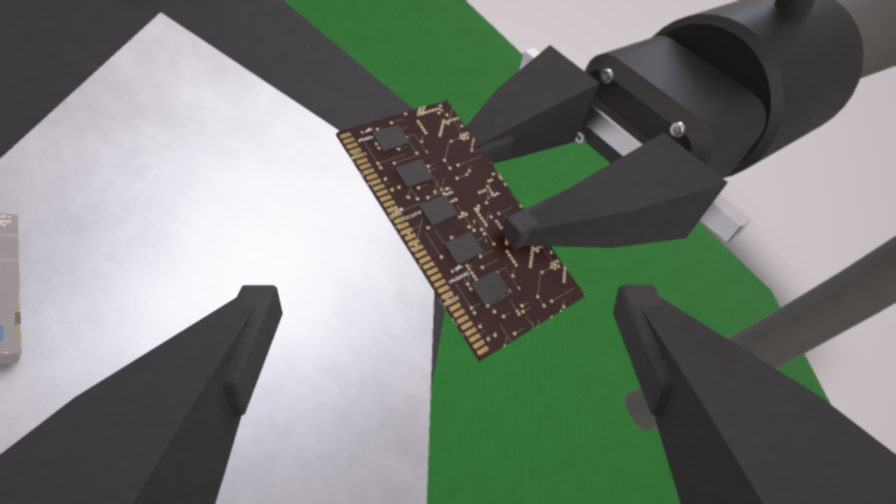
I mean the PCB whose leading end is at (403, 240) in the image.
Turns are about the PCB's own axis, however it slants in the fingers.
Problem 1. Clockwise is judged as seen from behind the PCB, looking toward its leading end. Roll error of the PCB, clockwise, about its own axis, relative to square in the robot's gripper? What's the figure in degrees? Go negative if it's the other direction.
-14
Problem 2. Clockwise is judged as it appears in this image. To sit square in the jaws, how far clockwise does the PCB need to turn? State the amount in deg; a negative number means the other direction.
-14
